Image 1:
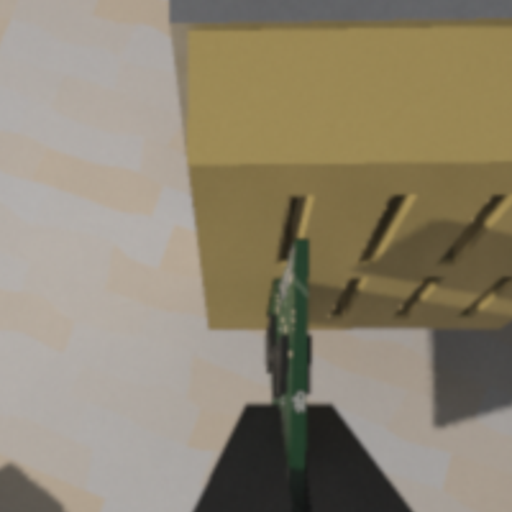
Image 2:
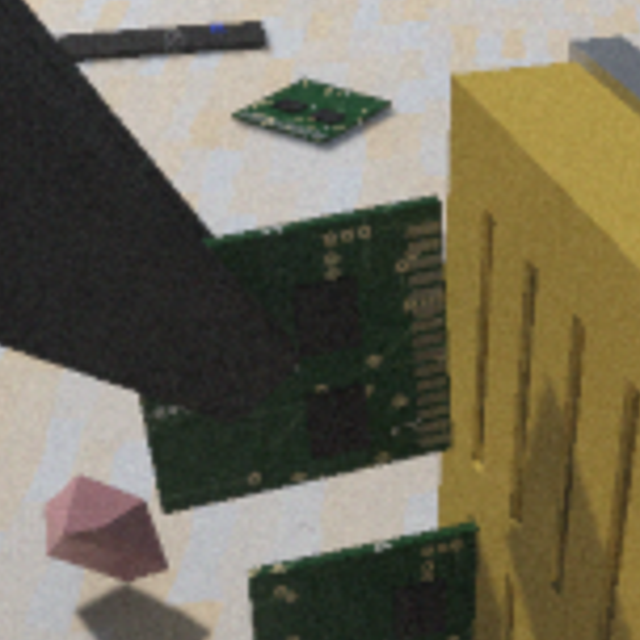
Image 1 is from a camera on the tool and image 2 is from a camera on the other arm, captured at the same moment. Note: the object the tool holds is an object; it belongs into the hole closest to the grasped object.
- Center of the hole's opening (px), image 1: (292, 235)
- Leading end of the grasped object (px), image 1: (293, 262)
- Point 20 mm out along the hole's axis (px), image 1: (295, 389)
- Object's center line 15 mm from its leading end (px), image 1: (290, 382)
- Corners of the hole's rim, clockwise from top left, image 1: (291, 197), (308, 197), (292, 265), (278, 265)
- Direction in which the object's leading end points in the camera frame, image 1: [0.04, -0.99, 0.15]
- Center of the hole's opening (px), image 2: (482, 347)
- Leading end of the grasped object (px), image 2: (445, 328)
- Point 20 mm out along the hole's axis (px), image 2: (311, 378)
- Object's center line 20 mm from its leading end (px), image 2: (269, 365)
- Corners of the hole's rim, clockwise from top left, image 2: (485, 213), (491, 221), (480, 469), (474, 460)
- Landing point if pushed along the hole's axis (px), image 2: (483, 321)
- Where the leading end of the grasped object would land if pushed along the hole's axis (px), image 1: (292, 228)

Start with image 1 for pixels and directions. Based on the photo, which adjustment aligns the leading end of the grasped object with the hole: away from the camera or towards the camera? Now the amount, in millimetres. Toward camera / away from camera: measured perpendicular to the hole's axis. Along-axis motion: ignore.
3.4 mm away

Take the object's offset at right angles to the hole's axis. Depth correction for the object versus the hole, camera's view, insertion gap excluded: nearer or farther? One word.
farther

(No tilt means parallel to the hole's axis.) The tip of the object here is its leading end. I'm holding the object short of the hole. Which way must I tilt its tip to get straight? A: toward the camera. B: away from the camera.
B

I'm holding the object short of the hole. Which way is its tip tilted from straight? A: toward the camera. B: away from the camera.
A

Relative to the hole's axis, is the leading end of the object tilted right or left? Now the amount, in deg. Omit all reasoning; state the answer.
2 deg right
